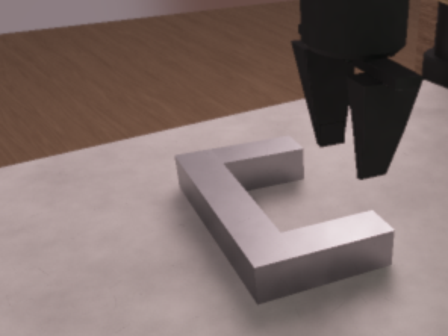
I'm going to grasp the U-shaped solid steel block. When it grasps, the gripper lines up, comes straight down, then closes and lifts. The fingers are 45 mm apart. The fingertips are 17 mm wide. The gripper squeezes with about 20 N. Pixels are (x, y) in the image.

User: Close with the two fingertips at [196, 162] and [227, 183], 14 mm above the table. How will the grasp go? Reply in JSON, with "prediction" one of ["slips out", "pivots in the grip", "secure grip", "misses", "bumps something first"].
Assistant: {"prediction": "bumps something first"}
